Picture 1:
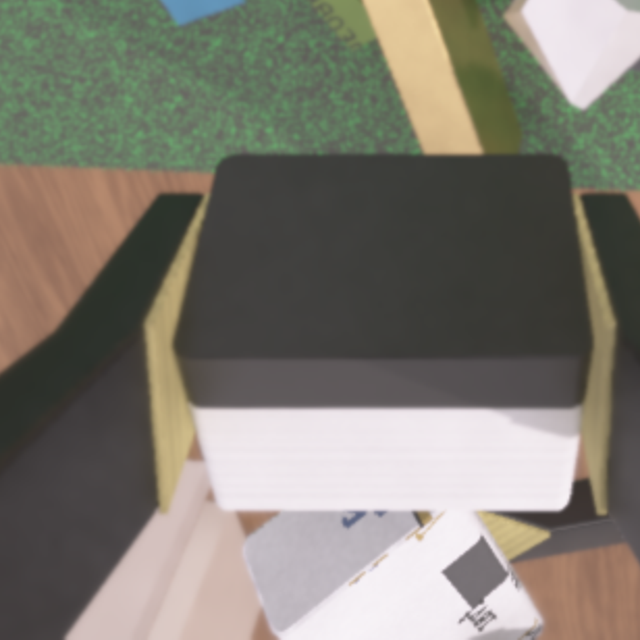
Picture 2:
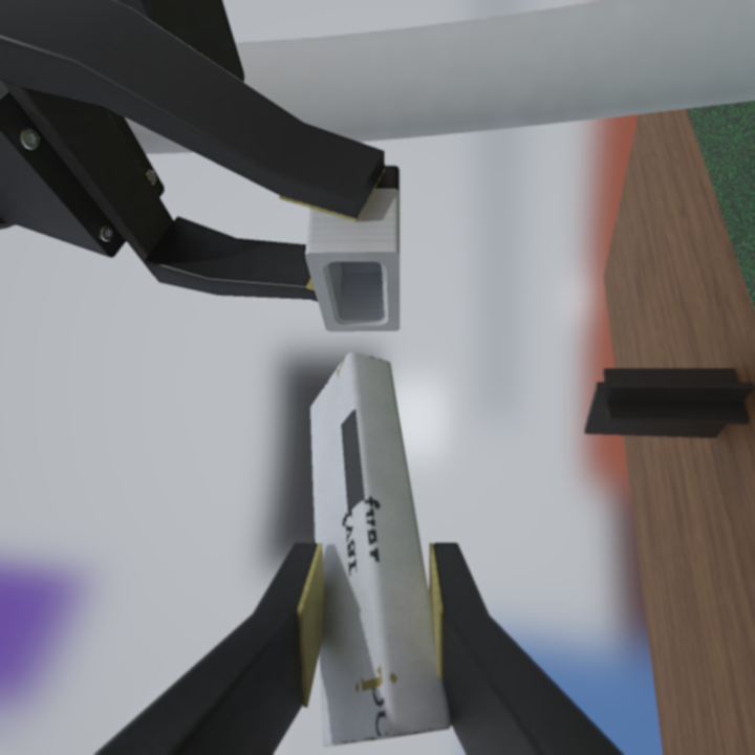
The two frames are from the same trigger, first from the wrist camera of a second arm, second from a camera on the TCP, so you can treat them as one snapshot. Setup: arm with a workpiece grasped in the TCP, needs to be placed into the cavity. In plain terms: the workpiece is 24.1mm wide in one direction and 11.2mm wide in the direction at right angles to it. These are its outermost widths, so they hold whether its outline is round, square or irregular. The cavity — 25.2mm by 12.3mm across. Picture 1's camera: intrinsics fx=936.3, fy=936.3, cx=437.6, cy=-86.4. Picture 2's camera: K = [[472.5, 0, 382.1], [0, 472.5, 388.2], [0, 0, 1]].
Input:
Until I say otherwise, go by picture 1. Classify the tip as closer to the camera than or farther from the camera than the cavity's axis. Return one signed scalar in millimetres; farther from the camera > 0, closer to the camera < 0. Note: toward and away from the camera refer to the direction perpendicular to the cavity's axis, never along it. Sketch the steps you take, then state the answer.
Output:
Picture 1: tip at [348, 519], cavity at [395, 400]
Picture 2: tip at [349, 386], cavity at [358, 297]
Let g be the gap along the axis, d the offset away from picture 1's camera, and s the offset to the right in picture 1
s ≈ -6.0 mm
In picture 1 it looks 11.5 mm out along the axis: 0.47 g - 0.88 d - 0.05 s = 11.5
In picture 2 it looks 21.1 mm out along the axis: 0.83 g + 0.02 d - 0.56 s = 21.1
Solving: g = 21.4 mm, d = -1.3 mm
Answer: -1.3
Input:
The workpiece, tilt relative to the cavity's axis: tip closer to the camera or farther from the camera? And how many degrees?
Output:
Closer, 6 deg
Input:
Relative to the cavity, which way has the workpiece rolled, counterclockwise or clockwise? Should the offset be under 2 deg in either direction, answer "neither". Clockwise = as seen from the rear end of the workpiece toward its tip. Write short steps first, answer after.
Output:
Across its tip, its midline runs from [258, 589] to [433, 452]
Matched to the cavity, that would run from [251, 527] to [448, 510]
So it's rolled about 31° clockwise
Answer: Clockwise
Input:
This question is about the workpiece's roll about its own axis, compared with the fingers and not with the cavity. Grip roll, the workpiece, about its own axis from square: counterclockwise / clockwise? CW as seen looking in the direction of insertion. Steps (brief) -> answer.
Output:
Across its tip, its midline runs from [258, 589] to [433, 452]
Square in the fingers, that would run from [251, 529] to [448, 508]
So it's rolled about 30° clockwise
Answer: Clockwise
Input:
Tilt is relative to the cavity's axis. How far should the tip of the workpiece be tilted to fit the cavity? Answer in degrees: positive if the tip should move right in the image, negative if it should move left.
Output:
+14°
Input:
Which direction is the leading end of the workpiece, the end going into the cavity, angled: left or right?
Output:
left
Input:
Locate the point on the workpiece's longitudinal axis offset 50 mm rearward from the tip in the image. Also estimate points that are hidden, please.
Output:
[443, 618]
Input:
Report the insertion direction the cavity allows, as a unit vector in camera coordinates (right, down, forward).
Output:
[0.00, -0.83, -0.56]
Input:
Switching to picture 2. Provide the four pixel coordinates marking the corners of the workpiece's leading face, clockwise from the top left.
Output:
[350, 350], [391, 361], [348, 415], [310, 408]
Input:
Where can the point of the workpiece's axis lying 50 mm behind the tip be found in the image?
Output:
[370, 609]
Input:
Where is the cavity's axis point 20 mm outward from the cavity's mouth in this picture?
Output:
[355, 370]
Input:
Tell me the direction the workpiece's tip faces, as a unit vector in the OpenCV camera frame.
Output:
[-0.12, -0.80, 0.59]
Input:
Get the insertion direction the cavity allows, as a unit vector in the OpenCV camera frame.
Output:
[0.01, -0.92, 0.40]
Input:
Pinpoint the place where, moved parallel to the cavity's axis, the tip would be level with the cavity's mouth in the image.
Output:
[352, 310]
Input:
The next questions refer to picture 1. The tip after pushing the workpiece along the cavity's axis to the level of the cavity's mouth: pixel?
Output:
[337, 420]
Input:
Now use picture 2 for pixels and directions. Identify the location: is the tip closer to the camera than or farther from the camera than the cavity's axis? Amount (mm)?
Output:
Farther, 6.0 mm
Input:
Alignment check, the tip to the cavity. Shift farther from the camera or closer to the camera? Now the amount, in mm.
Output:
Closer, 6.0 mm
